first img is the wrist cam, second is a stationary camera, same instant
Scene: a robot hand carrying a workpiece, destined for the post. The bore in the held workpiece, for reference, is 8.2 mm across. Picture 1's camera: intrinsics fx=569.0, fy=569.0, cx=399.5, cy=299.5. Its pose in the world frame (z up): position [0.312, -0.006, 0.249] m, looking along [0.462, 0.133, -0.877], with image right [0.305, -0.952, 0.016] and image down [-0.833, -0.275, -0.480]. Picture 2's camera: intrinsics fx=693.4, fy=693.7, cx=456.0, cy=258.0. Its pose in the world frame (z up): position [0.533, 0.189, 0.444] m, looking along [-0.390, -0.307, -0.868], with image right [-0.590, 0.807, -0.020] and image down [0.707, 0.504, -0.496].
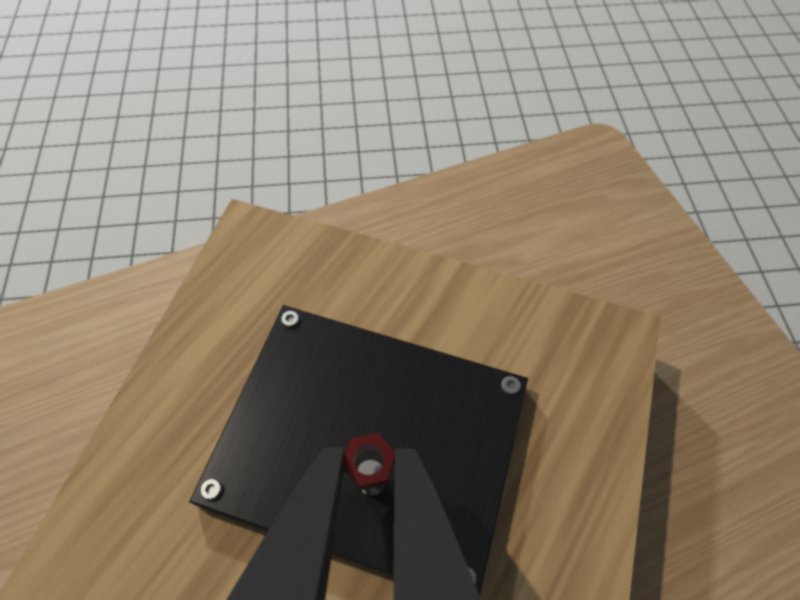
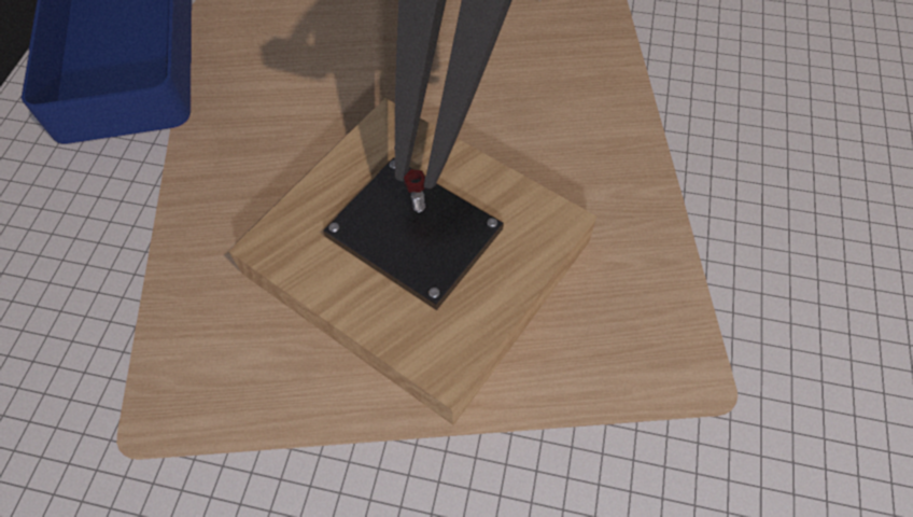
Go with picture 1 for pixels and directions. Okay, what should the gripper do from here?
It's lined up and straight, so slide it straight on.
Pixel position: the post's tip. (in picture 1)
(370, 473)
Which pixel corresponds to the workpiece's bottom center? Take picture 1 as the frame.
(369, 464)
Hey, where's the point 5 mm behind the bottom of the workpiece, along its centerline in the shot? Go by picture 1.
(368, 460)
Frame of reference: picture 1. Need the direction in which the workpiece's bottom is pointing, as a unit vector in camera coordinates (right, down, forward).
[-0.01, 0.48, 0.87]
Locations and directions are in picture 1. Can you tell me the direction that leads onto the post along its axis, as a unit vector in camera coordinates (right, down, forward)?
[-0.02, 0.48, 0.88]
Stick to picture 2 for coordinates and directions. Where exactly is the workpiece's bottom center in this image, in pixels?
(416, 184)
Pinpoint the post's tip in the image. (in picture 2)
(417, 194)
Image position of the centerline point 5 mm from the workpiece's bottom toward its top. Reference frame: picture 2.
(415, 179)
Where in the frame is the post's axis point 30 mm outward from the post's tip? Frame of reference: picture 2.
(413, 165)
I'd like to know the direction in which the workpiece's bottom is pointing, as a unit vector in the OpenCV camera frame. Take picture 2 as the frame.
[0.02, 0.49, 0.87]
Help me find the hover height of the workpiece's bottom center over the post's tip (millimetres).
11
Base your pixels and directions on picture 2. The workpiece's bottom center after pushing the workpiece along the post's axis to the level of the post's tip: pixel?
(417, 194)
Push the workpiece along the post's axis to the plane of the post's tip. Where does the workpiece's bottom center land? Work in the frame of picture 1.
(370, 472)
